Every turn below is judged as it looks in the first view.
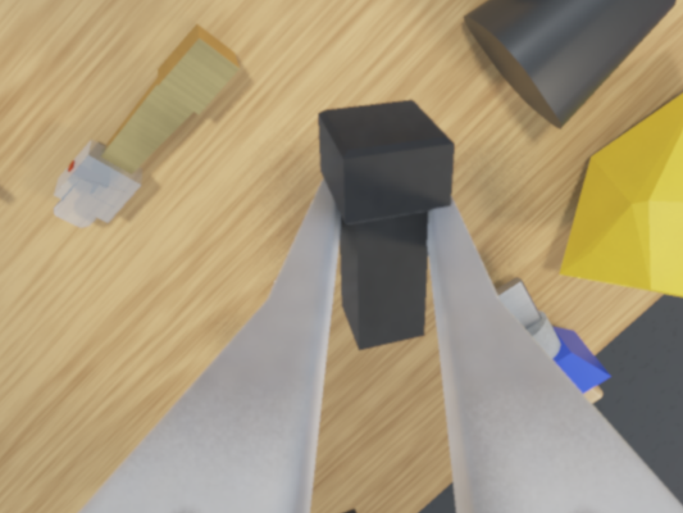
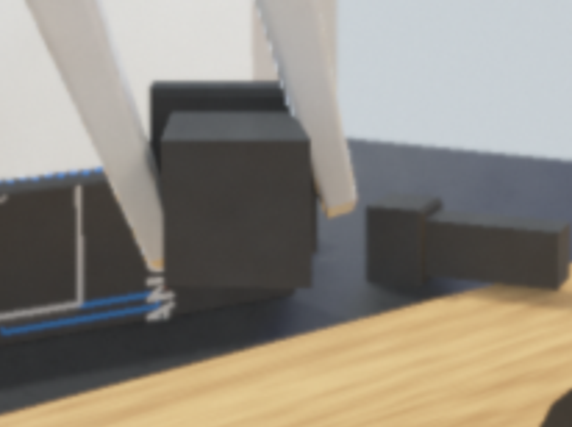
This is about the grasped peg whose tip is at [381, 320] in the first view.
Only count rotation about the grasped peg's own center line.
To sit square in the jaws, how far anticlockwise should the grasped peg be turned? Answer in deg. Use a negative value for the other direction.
-18
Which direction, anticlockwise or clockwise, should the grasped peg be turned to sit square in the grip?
Clockwise
